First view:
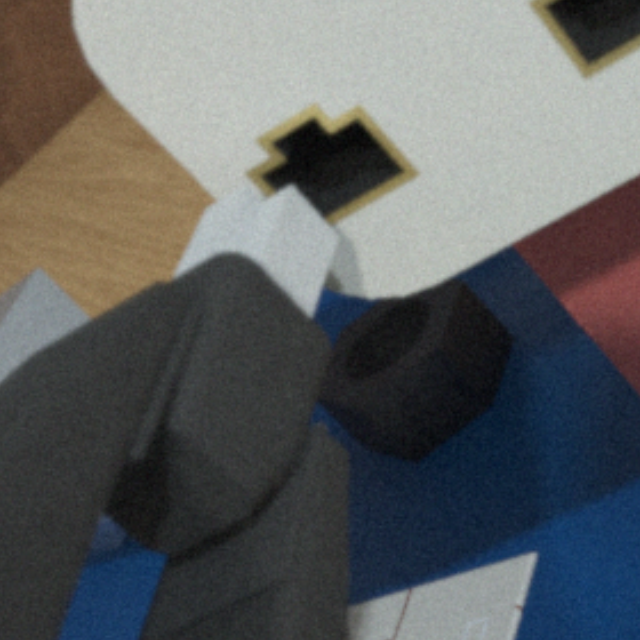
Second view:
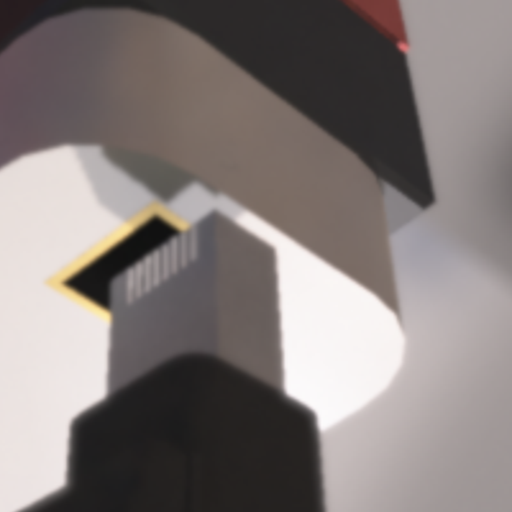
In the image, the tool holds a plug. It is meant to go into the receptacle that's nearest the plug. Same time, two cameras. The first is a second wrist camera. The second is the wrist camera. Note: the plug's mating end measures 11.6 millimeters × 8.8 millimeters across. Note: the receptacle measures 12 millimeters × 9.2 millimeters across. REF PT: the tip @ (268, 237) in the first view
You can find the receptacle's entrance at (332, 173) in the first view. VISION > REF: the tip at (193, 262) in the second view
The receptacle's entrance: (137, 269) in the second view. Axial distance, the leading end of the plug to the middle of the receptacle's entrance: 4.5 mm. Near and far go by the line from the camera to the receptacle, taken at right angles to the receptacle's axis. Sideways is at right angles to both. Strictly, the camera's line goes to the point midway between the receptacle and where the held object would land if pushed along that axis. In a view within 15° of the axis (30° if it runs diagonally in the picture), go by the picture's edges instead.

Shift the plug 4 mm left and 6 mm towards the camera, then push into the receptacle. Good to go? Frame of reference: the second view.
No. That move goes the wrong way. Tilt the plug's back end 2° towards the camera, pivoting on its tip. Shift the plug 4 mm left and 6 mm away from the camera. Then push it straight in.
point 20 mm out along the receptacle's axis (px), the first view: (292, 299)
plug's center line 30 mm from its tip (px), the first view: (185, 441)
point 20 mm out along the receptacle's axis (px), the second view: (125, 463)
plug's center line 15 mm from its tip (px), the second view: (193, 419)
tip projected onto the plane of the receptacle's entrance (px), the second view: (194, 223)
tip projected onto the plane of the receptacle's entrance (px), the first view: (277, 211)
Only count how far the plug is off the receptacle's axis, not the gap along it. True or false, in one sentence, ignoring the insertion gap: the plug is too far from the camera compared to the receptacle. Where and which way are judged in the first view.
True, it is too far from the camera.
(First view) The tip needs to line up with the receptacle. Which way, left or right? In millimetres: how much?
right, 4 mm
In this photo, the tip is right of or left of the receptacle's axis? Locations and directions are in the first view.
left
